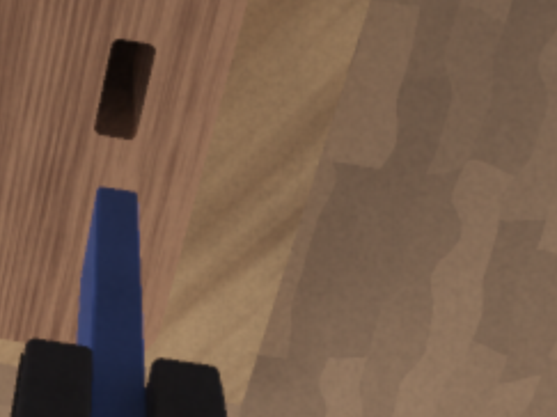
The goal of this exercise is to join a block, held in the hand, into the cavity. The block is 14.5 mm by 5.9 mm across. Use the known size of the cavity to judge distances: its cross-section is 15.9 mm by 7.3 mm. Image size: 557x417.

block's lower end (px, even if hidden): [108, 235]
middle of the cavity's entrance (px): [124, 90]
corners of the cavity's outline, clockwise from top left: [112, 37], [157, 45], [135, 141], [92, 133]
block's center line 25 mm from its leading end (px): [107, 303]
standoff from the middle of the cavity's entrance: 36.2 mm
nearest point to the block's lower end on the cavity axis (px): [127, 168]
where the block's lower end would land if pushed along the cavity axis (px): [108, 150]
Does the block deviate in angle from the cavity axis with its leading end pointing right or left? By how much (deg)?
0 degrees
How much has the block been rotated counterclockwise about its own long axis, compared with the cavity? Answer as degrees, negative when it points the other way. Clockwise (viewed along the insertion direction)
2
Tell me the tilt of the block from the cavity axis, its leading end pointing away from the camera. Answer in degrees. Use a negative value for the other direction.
3
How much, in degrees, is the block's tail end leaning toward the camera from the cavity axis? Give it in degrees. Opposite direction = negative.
3
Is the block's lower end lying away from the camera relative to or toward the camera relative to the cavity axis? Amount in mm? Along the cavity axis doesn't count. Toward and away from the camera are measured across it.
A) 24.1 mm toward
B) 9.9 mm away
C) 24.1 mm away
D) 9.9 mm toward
B
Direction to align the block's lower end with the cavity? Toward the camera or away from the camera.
toward
